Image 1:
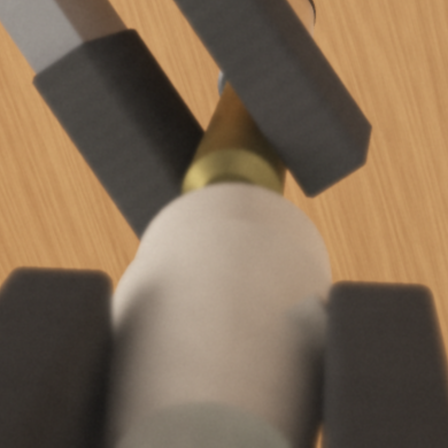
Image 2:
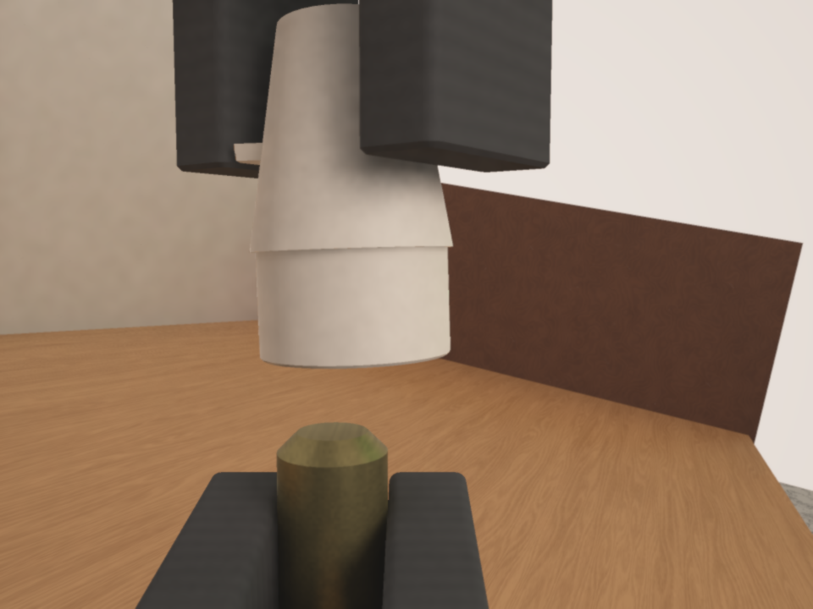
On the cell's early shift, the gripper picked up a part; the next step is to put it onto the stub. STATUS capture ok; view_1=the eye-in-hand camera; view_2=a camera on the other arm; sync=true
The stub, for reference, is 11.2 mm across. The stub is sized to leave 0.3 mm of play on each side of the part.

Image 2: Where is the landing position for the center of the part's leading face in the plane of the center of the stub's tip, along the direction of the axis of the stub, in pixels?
[356, 419]
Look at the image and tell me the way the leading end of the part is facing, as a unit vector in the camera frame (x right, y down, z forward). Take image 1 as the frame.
[-0.02, -0.20, 0.98]
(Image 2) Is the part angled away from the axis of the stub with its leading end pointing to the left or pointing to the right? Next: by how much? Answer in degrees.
right, 2°
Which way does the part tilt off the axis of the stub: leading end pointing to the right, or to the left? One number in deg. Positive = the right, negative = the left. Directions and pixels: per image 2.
2
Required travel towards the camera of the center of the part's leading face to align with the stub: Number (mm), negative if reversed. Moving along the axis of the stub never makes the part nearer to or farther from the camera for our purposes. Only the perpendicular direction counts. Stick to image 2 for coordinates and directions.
4.4
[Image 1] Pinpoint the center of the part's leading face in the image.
[233, 275]
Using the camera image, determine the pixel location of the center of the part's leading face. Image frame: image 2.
[356, 354]
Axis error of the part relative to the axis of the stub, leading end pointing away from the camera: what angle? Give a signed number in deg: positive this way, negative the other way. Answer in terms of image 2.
-1
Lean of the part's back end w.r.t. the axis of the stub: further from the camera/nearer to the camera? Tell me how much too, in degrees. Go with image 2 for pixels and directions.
further, 1°
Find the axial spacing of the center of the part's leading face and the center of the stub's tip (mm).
7.1 mm
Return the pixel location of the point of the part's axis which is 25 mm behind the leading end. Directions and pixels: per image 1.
[214, 415]
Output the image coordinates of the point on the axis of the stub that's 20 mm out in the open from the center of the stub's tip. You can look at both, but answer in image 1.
[207, 286]
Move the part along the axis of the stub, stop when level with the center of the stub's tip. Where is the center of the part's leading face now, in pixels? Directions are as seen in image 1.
[239, 247]
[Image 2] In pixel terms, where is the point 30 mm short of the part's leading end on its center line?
[345, 68]
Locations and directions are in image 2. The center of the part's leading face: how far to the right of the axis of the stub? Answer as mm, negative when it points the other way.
2.5
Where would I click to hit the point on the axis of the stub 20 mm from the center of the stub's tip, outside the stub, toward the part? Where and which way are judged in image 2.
[330, 232]
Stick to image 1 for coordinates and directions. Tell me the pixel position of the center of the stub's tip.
[230, 203]
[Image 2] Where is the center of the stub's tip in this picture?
[332, 430]
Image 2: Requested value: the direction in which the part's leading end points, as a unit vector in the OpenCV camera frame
[0.03, 1.00, 0.06]
